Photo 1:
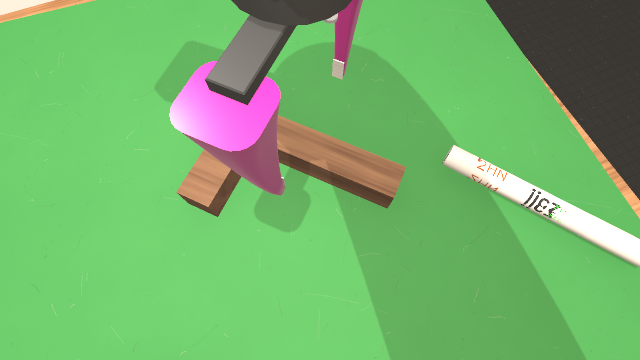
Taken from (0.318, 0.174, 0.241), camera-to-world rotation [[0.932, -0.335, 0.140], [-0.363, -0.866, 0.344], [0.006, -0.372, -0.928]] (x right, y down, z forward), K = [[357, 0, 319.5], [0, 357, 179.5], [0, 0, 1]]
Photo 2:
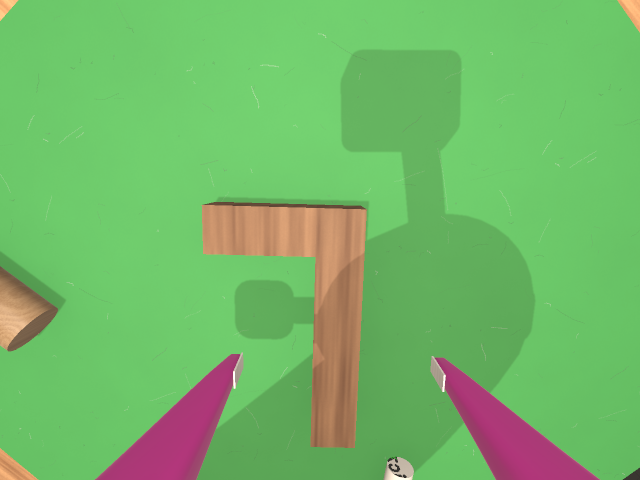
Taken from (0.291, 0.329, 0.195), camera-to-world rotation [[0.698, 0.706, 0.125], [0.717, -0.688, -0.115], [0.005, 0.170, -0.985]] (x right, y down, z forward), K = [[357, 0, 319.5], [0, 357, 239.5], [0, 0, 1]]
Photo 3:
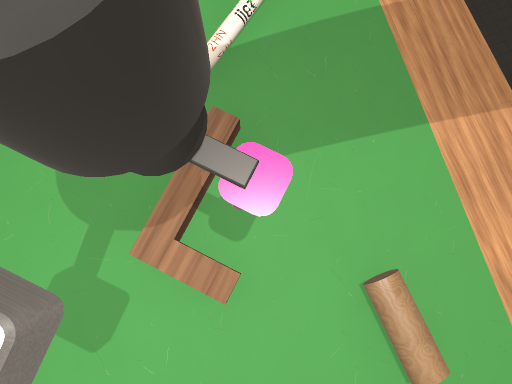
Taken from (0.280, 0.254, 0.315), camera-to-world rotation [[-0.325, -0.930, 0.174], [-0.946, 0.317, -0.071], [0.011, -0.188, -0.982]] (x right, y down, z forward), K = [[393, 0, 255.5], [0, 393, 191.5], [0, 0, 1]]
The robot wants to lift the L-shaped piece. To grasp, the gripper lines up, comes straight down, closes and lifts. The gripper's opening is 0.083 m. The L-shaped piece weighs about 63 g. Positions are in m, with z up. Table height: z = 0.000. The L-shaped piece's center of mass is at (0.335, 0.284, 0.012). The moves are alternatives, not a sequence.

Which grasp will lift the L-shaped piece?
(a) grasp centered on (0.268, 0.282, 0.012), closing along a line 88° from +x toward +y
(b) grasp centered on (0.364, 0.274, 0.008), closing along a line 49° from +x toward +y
(b)

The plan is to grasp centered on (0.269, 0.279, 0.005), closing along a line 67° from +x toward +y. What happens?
It slips out as the fingers close.

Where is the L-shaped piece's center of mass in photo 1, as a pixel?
(284, 158)

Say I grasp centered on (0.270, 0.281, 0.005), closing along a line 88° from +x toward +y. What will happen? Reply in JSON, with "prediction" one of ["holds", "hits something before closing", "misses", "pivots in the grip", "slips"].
{"prediction": "slips"}

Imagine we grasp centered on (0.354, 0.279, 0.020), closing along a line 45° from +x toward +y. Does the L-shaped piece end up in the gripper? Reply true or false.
true

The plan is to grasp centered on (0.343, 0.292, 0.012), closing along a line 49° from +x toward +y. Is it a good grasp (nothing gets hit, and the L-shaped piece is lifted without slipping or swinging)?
Yes.
